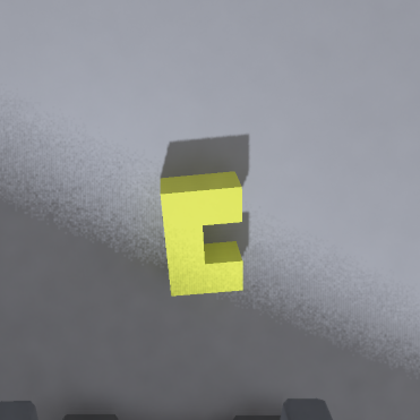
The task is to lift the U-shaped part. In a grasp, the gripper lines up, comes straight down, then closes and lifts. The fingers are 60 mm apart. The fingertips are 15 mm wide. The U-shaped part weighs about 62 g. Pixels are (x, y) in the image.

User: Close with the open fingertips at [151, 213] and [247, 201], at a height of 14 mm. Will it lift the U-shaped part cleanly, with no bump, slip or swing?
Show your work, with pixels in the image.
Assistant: Way in: clear.
The fingers overlap it by 10 mm from their tips.
Width at the pads: 47 mm
Once gripped, the pads press on it head-on.
Weight: about 62 g
Center of mass: [197, 235], 22 mm horizontally from the middle of where it's gripped
The pads can hold that.
Answer: Yes
